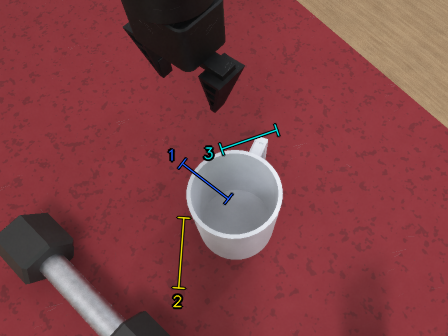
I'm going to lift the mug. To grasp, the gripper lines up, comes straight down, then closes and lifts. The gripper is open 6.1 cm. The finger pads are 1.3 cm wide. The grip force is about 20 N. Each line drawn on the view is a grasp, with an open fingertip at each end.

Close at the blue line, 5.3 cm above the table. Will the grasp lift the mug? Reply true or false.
true
